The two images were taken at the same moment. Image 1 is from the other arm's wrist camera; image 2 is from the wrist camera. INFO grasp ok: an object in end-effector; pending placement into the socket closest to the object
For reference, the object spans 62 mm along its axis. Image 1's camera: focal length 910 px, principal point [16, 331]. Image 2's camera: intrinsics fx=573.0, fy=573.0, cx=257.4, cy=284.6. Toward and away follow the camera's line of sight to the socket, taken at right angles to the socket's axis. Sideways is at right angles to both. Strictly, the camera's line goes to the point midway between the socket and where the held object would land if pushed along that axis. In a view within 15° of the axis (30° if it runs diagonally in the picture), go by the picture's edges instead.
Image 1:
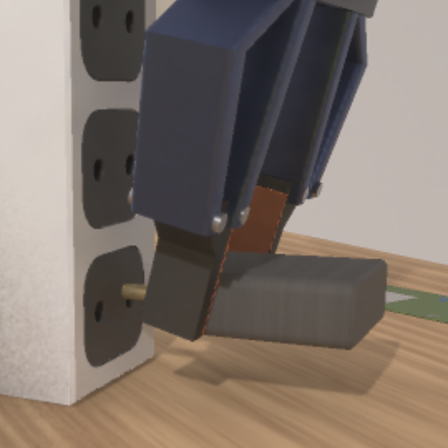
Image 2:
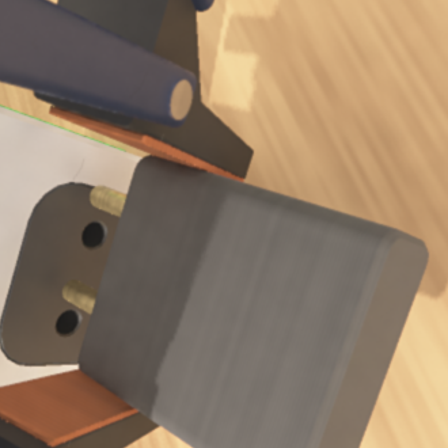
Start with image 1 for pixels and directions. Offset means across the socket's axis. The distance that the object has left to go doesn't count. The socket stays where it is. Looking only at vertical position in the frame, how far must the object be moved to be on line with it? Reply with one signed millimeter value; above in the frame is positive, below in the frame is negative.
-6.1 mm

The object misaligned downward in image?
No

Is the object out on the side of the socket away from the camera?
Yes

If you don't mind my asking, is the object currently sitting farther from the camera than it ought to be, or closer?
farther
